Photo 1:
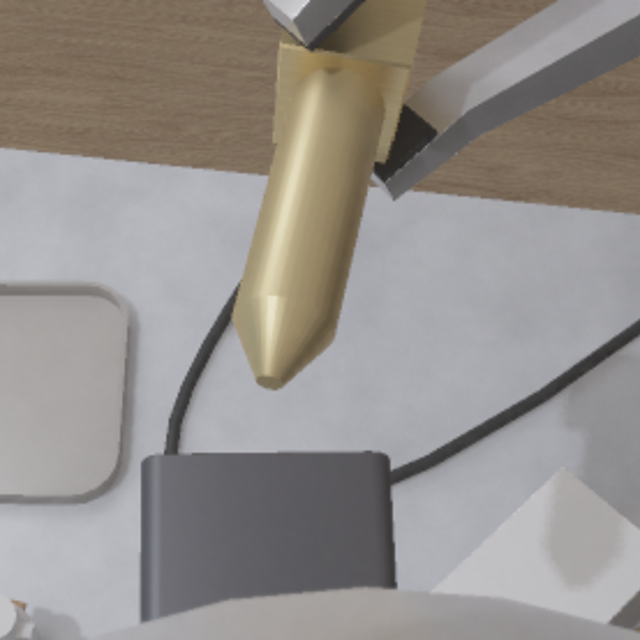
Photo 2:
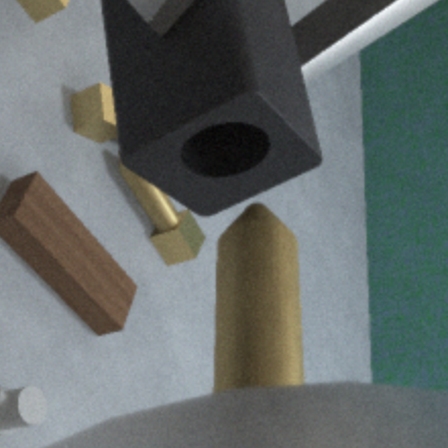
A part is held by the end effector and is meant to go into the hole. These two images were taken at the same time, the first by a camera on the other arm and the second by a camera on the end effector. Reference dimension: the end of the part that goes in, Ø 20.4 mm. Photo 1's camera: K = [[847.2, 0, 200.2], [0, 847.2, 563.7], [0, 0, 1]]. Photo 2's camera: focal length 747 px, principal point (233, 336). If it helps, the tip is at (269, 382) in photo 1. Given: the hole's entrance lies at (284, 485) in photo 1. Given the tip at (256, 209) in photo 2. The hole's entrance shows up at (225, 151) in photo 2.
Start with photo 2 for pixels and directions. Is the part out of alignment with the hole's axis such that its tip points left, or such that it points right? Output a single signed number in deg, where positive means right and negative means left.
8
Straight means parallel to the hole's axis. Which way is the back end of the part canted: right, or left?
It's canted left.
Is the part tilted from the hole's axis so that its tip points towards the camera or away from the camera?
away
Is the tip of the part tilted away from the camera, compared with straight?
Yes
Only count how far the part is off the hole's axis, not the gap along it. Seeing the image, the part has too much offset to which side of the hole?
The right
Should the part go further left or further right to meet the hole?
left
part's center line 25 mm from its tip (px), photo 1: (296, 271)
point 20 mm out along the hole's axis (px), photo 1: (281, 388)
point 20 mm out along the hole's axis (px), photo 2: (237, 215)
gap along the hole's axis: 19.1 mm
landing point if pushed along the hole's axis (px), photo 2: (244, 148)
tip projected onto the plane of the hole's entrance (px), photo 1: (271, 478)
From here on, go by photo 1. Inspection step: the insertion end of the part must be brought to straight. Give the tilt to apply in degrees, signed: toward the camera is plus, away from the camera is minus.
-4°
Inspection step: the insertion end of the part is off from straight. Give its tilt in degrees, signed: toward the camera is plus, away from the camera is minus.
4°
